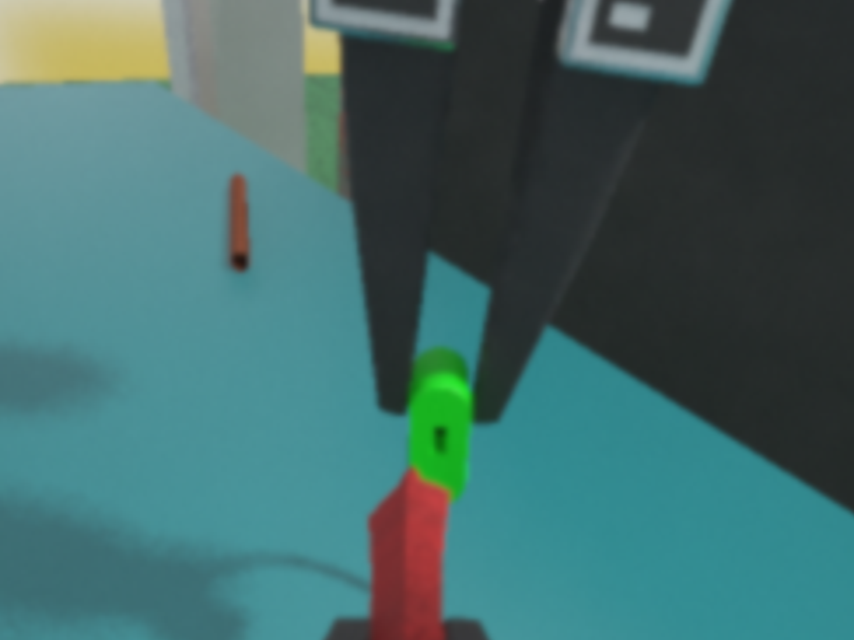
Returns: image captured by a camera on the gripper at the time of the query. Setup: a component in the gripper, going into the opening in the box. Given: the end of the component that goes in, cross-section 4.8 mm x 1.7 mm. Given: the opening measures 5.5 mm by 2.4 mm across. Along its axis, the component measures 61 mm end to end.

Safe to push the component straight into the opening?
Not yet. Swing the component's tail end 18° toward the camera, pivoting on its tip. Turn it 31° counterclockwise, as seen from its tail end. Shift the component 5.4 mm right and 0.6 mm toward the camera. Then guide it straight in.

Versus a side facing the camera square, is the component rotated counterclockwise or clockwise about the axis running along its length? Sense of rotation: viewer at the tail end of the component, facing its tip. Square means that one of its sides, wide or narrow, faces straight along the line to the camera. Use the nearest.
Clockwise

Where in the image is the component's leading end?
(408, 470)

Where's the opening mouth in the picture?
(440, 441)

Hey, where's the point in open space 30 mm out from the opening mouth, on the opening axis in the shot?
(440, 542)

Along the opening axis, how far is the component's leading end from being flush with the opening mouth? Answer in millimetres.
9.0 mm

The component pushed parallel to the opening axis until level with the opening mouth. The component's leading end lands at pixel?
(410, 443)

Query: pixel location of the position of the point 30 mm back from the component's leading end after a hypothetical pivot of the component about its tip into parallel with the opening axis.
(403, 583)
